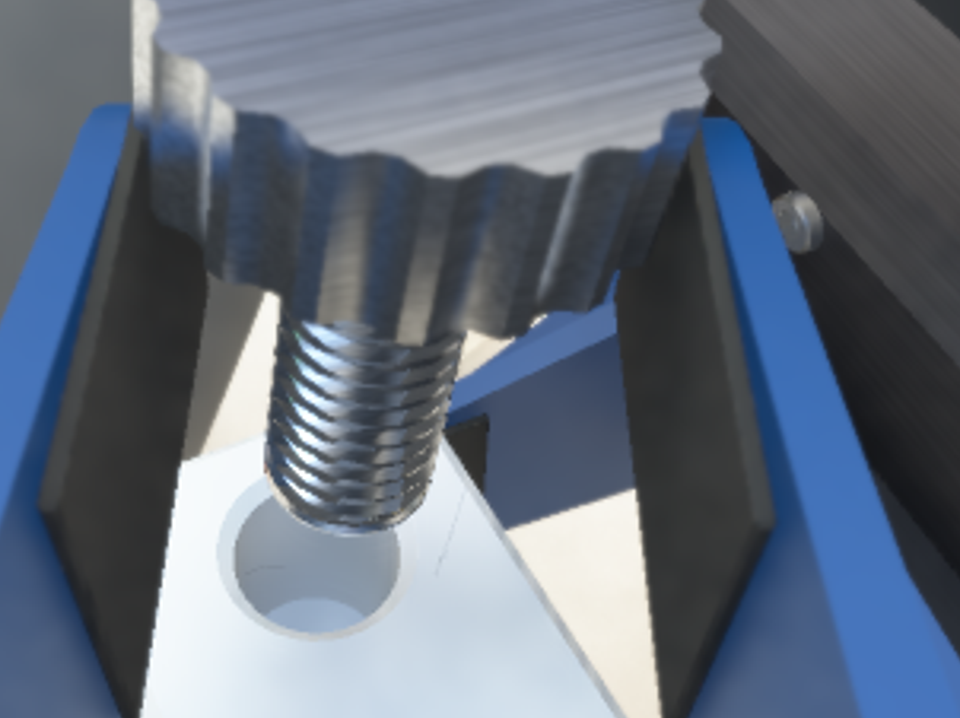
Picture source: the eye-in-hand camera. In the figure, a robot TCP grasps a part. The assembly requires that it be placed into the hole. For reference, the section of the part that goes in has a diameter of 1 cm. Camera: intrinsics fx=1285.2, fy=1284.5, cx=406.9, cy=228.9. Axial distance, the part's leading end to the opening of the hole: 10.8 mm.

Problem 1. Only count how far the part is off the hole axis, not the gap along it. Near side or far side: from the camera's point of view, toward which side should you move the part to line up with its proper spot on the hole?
Far side

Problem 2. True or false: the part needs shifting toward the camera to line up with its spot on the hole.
False

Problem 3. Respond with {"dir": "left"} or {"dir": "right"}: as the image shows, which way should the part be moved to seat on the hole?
{"dir": "left"}

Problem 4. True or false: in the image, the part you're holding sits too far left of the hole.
False

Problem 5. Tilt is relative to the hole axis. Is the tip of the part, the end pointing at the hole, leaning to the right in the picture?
No

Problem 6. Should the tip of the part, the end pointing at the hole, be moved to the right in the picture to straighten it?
Yes

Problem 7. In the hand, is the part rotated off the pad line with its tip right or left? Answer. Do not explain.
left

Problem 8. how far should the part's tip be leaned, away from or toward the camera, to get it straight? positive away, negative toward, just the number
+3°

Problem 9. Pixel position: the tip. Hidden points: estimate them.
[346, 468]

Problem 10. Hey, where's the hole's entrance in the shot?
[317, 546]

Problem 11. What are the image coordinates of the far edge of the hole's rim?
[321, 475]

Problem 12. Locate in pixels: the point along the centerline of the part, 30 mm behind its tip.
[423, 39]

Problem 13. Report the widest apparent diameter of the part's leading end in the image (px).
165 px

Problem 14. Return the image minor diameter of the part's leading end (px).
134 px

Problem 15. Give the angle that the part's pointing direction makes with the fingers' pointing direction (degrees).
95 degrees

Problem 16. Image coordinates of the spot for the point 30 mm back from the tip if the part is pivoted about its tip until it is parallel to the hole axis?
[371, 57]

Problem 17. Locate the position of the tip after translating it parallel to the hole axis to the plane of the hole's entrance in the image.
[340, 563]
